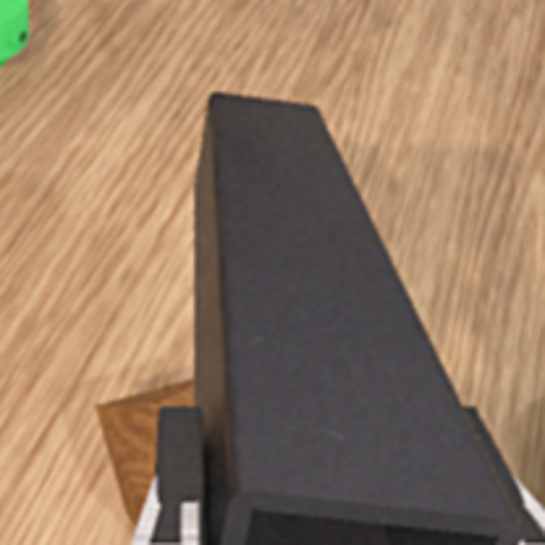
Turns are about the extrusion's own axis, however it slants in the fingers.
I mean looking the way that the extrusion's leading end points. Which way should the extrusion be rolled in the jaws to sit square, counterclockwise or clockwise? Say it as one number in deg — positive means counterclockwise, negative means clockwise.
8
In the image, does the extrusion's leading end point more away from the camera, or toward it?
Away
